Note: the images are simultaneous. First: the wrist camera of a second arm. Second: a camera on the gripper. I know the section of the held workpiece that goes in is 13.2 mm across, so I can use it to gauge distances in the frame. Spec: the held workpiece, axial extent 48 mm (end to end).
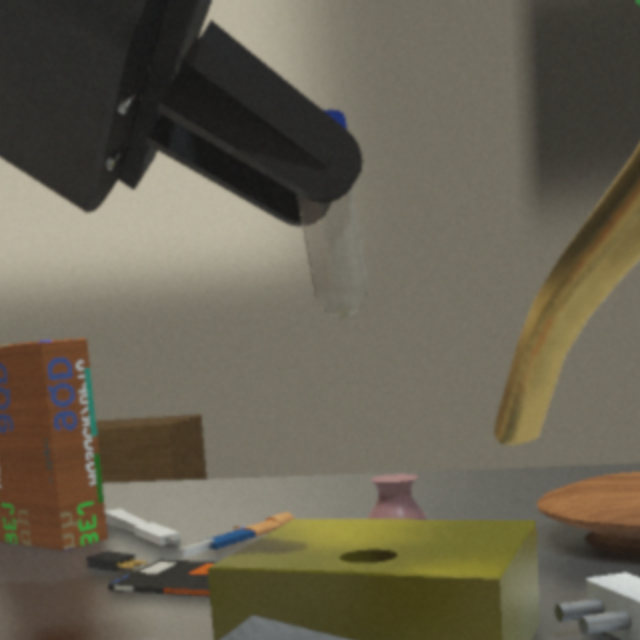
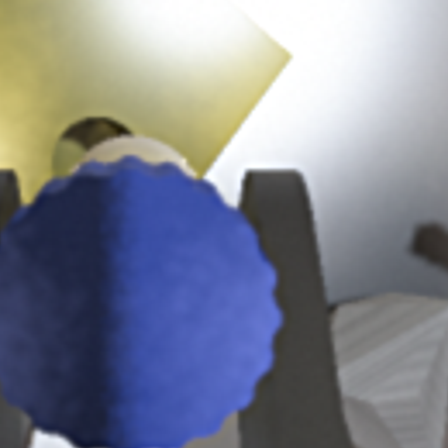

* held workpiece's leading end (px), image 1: (345, 315)
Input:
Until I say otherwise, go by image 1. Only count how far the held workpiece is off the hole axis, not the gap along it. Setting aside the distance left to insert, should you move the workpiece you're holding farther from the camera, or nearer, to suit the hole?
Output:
Nearer
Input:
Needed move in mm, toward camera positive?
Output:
3 mm
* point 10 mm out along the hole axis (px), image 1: (366, 517)
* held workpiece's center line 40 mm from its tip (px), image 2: (129, 286)
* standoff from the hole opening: 60 mm
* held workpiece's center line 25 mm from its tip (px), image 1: (328, 215)
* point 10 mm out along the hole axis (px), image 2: (104, 165)
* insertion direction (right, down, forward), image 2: [-0.15, 0.08, 0.99]
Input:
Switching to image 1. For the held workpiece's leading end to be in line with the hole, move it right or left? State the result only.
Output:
right
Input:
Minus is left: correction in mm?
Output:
2 mm
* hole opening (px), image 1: (368, 556)
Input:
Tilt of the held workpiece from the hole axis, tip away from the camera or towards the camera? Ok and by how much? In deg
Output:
towards, 7 degrees
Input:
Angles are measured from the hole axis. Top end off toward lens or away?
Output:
away
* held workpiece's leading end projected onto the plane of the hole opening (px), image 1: (361, 554)
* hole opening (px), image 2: (97, 162)
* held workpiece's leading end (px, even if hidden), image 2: (132, 195)
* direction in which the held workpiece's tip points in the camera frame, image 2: [0.00, 0.02, 1.00]
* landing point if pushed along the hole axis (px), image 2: (78, 166)
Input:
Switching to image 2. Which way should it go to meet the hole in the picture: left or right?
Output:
Right
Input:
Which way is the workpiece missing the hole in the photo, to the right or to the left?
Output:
It's missing it to the left.
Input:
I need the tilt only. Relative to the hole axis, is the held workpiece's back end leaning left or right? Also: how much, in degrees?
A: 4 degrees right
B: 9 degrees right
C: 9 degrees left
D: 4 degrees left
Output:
C
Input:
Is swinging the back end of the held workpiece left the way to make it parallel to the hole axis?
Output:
no
